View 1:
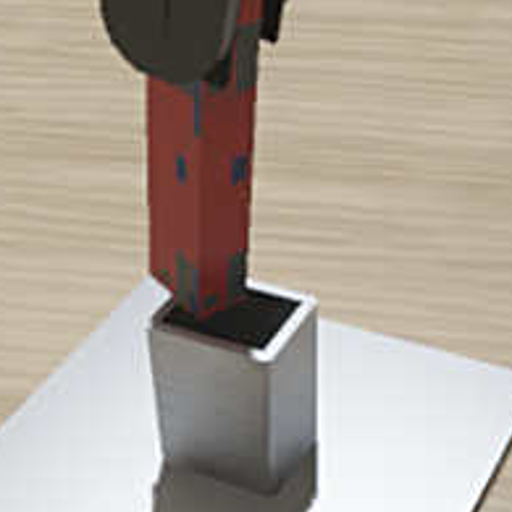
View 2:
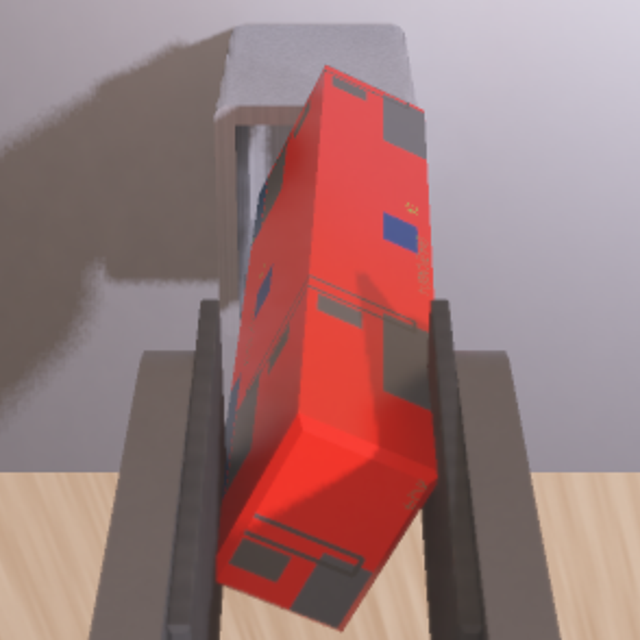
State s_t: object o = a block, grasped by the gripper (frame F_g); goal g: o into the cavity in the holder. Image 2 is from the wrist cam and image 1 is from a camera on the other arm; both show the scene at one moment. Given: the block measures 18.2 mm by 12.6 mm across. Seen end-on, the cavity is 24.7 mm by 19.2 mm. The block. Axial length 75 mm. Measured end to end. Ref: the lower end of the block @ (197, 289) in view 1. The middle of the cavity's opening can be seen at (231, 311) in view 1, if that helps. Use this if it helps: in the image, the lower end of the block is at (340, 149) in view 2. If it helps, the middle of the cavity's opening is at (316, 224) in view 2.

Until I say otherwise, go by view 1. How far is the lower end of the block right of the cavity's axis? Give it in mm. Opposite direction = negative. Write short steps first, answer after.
Tip at (197, 289), cavity at (231, 311)
Gap along the axis ≈ 1.2 mm
Pushed straight in, it lands at (197, 293)
Its miss has a component of 32.6 px left
Scale that way ≈ 4.7 px/mm
Offset = 32.6 / 4.7 = 6.9 mm
Answer: -6.9
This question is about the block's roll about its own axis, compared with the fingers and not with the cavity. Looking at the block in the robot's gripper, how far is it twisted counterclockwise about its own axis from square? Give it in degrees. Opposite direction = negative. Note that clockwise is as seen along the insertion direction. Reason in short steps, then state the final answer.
Across its tip, its midline runs from (176, 298) to (218, 280)
Square in the fingers, that would run from (184, 303) to (209, 275)
So it's rolled about 26° clockwise
Answer: -26
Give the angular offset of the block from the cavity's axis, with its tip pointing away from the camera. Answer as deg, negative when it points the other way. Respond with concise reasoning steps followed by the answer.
If it were straight, the block would be seen about 55° from end-on
It's seen about 50° from end-on
Its tail end leans 55 - 50 = 5° toward the camera, so its tip points away from the camera
Answer: 5
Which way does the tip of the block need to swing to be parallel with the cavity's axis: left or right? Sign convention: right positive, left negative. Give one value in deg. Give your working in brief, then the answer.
Tip at (197, 289)
30 mm back along its center line: (199, 172)
If it were straight, that would be at (186, 166)
The difference has a component of 11.9 px right
At about 5.05 px/mm, that's 11.9 / 5.05 = 2.4 mm
Its tail end leans asin(2.4 / 30) = 5° that way, so its tip points left
Answer: 5
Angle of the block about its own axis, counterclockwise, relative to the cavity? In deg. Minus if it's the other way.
-26
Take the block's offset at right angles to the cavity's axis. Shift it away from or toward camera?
Toward
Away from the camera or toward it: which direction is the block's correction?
Toward the camera.
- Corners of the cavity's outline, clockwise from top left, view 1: (202, 274), (304, 301), (263, 352), (158, 322)
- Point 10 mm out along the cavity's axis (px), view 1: (229, 272)
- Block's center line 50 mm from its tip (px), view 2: (329, 372)
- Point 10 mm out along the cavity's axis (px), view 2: (316, 254)
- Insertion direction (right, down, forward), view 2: [0.00, -0.41, 0.91]
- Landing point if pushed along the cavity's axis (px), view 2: (340, 146)
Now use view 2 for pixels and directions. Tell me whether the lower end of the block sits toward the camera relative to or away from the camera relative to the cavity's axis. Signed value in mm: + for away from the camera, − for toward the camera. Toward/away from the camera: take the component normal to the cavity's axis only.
-9.8
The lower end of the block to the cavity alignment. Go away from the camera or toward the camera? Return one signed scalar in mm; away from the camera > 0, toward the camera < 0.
9.8
